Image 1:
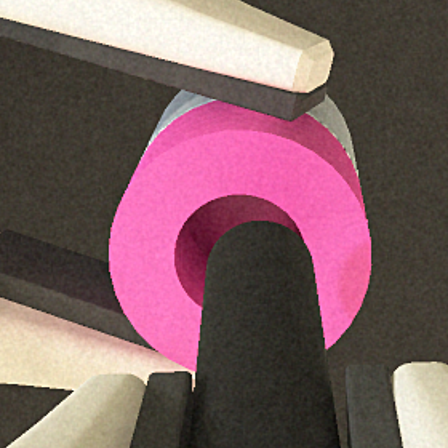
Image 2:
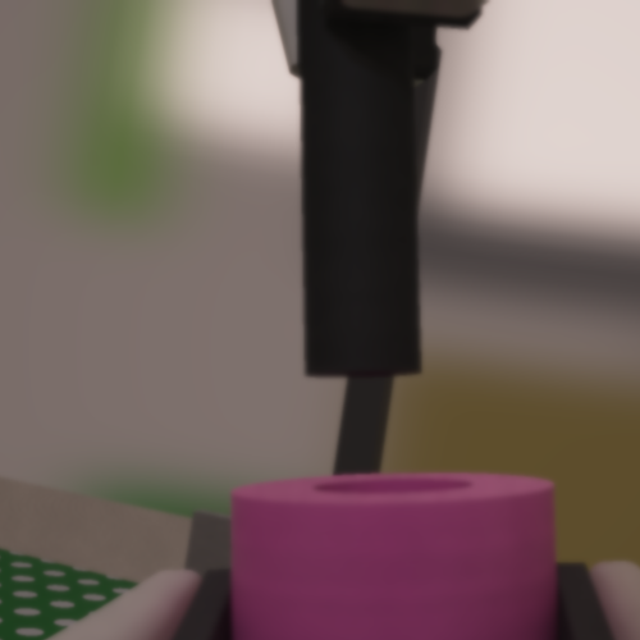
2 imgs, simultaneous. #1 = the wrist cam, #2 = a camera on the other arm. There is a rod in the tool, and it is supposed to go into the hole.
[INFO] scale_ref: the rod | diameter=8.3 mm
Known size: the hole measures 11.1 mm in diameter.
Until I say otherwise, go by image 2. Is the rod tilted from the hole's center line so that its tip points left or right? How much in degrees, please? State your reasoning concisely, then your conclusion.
Tip at [363, 374]
20 mm back along its center line: [357, 99]
If it were straight, that would be at [358, 96]
The difference has a component of 1.6 px left
At about 13.84 px/mm, that's 1.6 / 13.84 = 0.1 mm
Its tail end leans asin(0.1 / 20) = 0° that way
Answer: 0°
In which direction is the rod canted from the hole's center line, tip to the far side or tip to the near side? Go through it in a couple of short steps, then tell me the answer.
If it were straight, the rod would be seen about 91° from end-on
It's seen about 93° from end-on
Its tail end leans 93 - 91 = 2° to the far side, so its tip points to the near side
Answer: near side
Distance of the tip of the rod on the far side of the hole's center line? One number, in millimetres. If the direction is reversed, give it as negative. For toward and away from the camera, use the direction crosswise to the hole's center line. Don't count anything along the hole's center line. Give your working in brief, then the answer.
Image 2: tip at [363, 374], hole at [393, 485]
Image 1: tip at [260, 271], hole at [240, 257]
Let g be the gap along the axis, d the offset away from image 2's camera, and s the offset to the right in image 2
s ≈ -1.9 mm
In image 2 it looks 7.9 mm out along the axis: 1.0 g + 0.09 d = 7.9
In image 1 it looks 1.7 mm across the axis (right is positive): 1.0 d - 0.05 s = 1.7
Solving: g = 7.8 mm, d = 1.6 mm
Answer: 1.6
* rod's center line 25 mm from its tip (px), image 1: [263, 425]
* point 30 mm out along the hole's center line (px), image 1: [218, 428]
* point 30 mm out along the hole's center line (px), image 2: [385, 58]
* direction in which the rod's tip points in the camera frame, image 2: [0.03, 1.00, -0.09]
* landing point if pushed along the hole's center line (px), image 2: [365, 484]
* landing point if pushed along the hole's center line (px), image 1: [262, 239]
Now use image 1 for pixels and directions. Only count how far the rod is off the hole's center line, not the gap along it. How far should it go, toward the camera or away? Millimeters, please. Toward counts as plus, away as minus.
-1.8 mm
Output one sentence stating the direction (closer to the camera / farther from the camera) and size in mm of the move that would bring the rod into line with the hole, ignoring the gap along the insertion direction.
Move it 1.8 mm farther from the camera.
